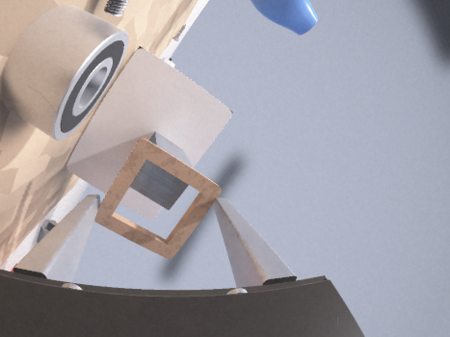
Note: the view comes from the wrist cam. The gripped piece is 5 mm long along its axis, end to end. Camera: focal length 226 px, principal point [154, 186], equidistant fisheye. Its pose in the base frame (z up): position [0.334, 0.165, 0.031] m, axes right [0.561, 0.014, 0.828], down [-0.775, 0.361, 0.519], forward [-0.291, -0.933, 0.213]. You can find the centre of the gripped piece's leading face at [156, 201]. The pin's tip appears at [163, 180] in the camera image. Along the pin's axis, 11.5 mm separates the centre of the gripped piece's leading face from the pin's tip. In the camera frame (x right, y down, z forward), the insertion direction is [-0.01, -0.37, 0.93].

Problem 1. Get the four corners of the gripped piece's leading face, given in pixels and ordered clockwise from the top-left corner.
[141, 136], [219, 186], [169, 254], [94, 215]
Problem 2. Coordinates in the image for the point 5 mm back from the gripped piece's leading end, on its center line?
[157, 205]
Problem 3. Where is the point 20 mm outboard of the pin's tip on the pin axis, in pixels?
[165, 197]
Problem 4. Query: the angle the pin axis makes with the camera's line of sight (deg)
20.3
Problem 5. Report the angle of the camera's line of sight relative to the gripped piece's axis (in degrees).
20.8
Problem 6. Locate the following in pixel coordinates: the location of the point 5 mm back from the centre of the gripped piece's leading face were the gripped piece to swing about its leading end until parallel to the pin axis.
[156, 206]
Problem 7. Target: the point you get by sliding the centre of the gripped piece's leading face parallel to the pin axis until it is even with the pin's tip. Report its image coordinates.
[156, 191]
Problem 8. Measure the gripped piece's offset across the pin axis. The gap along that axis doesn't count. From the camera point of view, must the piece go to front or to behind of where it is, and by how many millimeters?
To front, 5.6 mm
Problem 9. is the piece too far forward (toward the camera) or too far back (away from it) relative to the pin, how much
too far back, 5.6 mm
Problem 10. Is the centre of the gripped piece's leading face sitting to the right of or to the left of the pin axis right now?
left
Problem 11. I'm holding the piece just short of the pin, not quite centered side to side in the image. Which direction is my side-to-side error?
Leftward.
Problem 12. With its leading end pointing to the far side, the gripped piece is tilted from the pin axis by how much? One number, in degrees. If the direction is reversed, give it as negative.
4.8
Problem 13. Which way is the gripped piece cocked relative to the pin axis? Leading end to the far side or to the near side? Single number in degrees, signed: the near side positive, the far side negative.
-4.8
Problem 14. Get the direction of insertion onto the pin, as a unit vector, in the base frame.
[0.01, -1.00, 0.00]
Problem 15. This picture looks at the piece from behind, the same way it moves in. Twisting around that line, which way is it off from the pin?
Counterclockwise.
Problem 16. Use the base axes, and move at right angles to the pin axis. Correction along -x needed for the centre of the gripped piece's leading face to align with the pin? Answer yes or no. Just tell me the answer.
no
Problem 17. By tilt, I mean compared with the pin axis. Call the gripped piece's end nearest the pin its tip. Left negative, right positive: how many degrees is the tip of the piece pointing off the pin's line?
-3.8°
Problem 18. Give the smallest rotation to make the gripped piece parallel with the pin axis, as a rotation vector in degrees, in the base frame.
[0, 0, 6]
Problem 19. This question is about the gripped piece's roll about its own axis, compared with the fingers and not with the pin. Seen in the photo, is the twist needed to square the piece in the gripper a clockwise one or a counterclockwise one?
It's a counterclockwise twist.
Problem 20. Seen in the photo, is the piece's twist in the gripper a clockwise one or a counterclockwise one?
It's a clockwise twist.
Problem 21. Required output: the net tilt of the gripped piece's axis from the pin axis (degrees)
6.1
